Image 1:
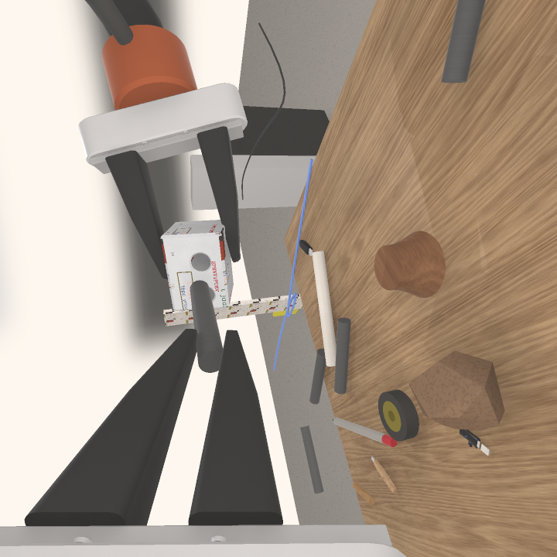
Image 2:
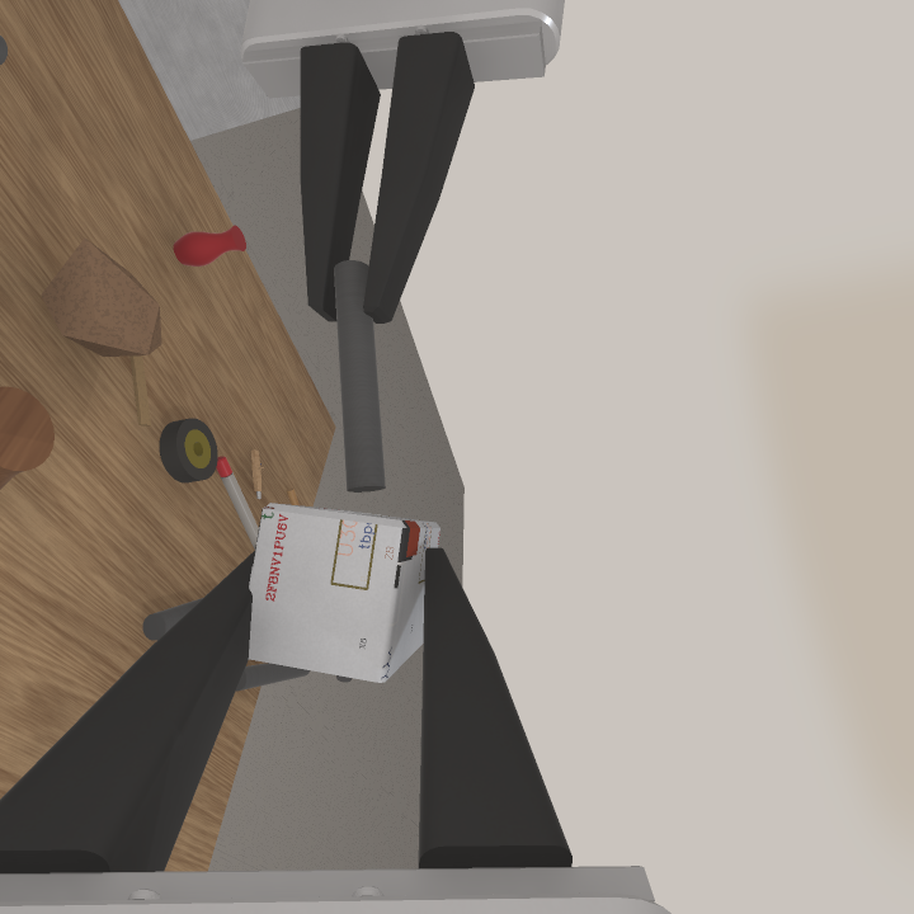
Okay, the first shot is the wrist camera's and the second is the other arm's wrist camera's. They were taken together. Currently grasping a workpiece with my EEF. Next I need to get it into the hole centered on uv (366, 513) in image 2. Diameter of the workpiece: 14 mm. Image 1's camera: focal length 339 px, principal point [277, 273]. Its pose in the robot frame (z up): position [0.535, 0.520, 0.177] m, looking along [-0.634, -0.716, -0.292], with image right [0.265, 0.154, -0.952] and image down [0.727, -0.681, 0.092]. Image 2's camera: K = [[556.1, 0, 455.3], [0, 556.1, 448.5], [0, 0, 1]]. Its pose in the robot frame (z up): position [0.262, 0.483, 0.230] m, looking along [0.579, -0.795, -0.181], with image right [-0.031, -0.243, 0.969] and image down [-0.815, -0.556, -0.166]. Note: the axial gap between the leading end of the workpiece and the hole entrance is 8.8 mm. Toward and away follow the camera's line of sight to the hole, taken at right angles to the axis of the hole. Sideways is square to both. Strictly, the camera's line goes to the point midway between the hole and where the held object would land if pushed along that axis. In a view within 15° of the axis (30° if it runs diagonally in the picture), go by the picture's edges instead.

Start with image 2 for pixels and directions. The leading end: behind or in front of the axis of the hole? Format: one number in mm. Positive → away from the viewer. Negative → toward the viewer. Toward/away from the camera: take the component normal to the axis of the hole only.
-10
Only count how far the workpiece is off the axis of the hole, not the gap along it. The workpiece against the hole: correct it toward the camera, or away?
away
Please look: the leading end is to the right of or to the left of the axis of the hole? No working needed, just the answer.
left
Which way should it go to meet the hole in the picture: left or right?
Right
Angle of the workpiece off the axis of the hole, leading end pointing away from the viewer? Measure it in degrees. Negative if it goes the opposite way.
-7
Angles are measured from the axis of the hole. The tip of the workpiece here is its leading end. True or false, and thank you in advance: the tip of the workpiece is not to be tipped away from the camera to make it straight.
False
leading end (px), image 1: [199, 288]
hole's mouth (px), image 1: [205, 295]
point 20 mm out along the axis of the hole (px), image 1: [200, 307]
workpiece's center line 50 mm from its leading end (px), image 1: [205, 323]
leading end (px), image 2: [366, 489]
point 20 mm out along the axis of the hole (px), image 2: [374, 461]
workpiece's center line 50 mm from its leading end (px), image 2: [357, 359]
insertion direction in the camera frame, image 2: [-0.13, 0.98, -0.12]
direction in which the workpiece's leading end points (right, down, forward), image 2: [0.10, 0.97, -0.20]
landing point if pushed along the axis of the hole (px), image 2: [362, 513]
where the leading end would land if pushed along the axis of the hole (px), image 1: [201, 284]
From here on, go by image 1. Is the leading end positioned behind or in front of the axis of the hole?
in front
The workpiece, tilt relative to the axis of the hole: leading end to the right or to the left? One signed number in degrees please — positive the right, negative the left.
-13
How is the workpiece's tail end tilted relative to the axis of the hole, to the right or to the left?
right
